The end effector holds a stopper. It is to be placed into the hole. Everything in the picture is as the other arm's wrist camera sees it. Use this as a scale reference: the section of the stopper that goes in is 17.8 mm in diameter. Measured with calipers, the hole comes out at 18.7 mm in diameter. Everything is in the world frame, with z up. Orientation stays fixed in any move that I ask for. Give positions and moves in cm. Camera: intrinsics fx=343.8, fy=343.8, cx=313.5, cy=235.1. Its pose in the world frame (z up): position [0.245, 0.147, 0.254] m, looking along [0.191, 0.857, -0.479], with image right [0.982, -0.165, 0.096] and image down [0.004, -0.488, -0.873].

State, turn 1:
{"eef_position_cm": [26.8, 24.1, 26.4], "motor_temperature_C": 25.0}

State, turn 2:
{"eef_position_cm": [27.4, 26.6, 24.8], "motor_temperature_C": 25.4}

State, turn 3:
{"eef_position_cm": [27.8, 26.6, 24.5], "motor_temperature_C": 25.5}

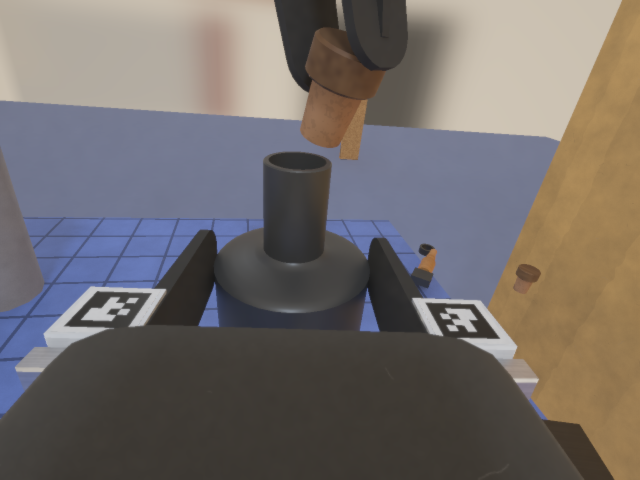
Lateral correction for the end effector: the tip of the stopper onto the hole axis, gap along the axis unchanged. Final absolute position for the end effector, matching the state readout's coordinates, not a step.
[26.7, 24.6, 24.5]
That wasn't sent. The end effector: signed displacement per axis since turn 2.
[0.4, 0.0, -0.3]
